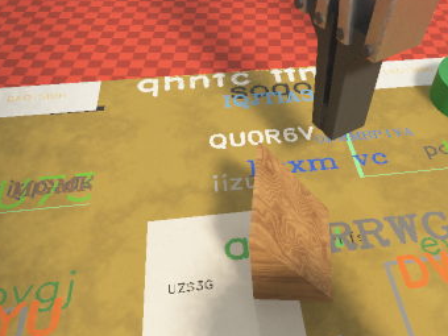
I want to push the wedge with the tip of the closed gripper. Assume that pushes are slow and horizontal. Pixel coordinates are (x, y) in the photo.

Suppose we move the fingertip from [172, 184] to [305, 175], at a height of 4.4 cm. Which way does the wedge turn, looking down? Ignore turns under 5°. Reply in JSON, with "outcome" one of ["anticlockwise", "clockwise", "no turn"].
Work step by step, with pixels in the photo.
In the photo, it goes mostly right.
The center of mass is at [283, 233]. Projected to the push's height, it's at [285, 198].
The push's line passes above the center of mass.
Pushing right, above the center of mass, turns it clockwise.
Answer: {"outcome": "clockwise"}
